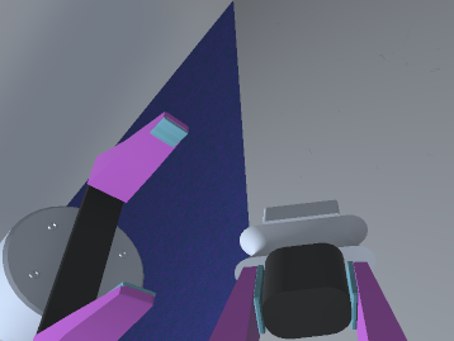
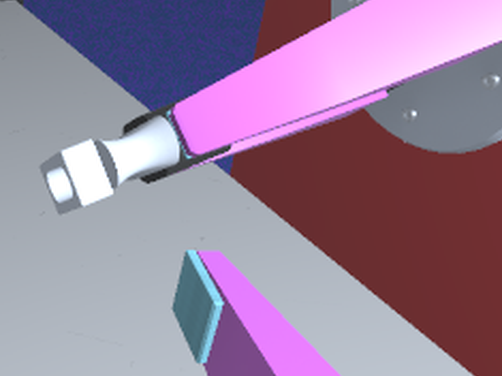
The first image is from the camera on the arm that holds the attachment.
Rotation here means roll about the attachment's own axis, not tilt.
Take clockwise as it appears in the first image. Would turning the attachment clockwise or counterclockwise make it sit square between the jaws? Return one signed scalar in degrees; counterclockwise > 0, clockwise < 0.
-4
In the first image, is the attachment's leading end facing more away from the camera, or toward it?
Away
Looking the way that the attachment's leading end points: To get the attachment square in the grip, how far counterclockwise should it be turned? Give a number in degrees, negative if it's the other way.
-4
